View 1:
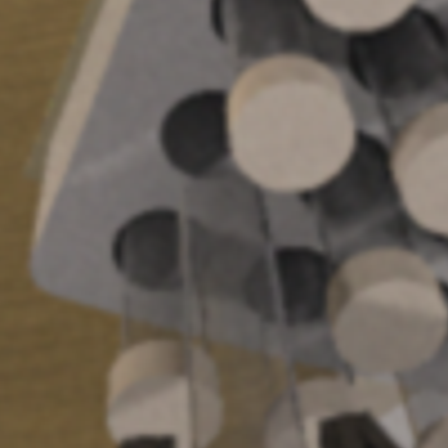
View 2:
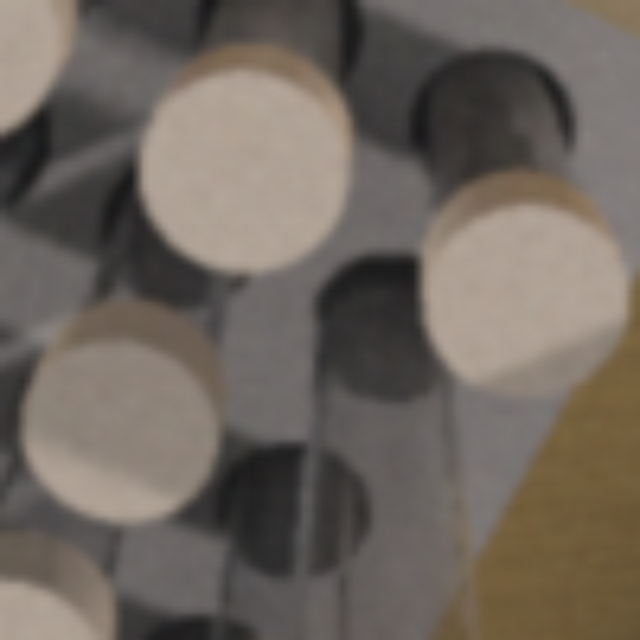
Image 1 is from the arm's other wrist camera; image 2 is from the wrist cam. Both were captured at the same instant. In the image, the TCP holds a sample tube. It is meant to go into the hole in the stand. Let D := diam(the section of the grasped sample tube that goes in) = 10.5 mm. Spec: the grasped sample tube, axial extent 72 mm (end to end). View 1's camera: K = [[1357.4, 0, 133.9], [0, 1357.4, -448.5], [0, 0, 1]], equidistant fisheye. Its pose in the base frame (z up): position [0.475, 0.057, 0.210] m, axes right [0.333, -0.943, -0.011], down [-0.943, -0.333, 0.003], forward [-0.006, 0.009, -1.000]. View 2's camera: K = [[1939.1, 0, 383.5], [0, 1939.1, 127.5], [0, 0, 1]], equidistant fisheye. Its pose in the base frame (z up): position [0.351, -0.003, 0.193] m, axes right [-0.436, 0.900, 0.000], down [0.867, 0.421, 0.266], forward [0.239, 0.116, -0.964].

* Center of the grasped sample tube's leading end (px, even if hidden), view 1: (221, 202)
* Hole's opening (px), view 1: (211, 135)
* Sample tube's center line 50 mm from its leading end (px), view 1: (247, 438)
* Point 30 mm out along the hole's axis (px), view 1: (222, 242)
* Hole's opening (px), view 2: (389, 328)
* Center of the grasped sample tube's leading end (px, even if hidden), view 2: (384, 346)
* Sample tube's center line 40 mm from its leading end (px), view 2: (384, 602)
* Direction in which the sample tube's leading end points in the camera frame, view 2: [0.00, -0.27, 0.96]
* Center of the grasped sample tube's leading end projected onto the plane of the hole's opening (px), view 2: (384, 288)
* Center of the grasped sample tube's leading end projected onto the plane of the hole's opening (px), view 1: (216, 158)
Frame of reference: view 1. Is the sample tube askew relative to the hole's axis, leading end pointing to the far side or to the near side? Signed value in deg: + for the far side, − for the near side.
0
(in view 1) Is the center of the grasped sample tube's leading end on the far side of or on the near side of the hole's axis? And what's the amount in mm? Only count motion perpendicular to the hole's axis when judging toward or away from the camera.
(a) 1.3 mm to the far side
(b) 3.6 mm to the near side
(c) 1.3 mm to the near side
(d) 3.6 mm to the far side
d
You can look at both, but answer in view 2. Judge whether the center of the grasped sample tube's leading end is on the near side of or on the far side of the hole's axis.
Near side
